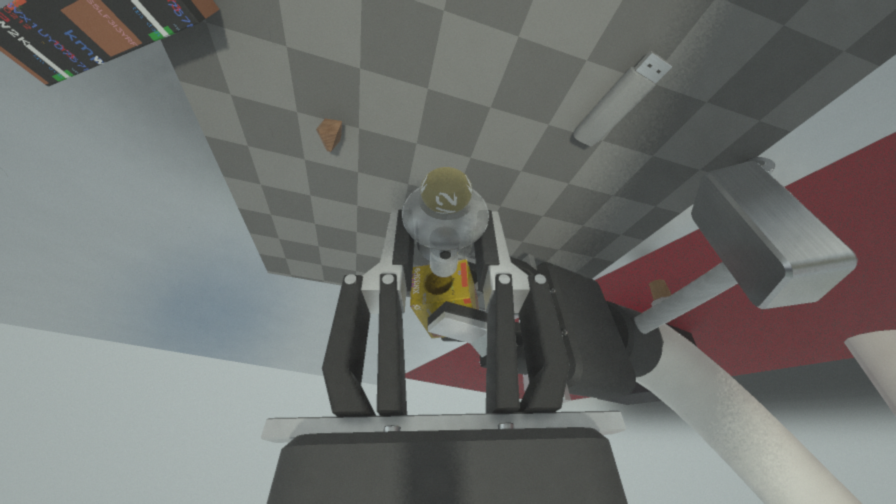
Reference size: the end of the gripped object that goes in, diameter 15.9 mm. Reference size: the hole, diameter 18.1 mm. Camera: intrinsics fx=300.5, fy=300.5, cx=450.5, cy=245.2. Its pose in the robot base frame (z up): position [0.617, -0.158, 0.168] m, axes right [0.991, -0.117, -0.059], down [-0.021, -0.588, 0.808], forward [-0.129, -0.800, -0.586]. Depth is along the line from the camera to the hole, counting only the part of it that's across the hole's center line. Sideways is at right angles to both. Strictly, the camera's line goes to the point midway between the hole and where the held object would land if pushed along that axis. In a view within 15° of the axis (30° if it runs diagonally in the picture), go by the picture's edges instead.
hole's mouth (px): [438, 281]
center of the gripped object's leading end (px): [443, 266]
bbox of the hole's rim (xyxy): [424, 269, 452, 294]
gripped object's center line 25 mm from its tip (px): [444, 239]
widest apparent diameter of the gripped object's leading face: 25 px
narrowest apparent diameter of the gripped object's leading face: 21 px
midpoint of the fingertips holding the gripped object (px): [444, 225]
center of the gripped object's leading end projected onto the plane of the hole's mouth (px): [448, 278]
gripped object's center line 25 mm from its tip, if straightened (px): [433, 239]
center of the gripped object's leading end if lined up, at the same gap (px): [433, 269]

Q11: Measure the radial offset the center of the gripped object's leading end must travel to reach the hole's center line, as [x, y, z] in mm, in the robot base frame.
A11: [-6.3, -0.5, 2.0]

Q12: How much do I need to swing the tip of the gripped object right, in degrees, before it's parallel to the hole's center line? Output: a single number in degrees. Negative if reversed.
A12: 13

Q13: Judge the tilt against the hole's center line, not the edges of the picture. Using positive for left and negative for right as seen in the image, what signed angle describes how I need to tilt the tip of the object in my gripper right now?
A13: -13°

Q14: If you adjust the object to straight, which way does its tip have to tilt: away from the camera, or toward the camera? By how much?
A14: Toward the camera, 6 degrees

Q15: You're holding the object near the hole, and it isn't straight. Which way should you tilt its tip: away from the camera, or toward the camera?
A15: toward

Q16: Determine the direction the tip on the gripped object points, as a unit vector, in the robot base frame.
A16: [-0.15, -0.99, 0.05]

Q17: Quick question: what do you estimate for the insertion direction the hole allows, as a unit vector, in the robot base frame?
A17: [0.10, -0.99, 0.05]

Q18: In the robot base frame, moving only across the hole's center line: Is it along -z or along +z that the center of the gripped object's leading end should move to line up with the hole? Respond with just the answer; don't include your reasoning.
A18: +z
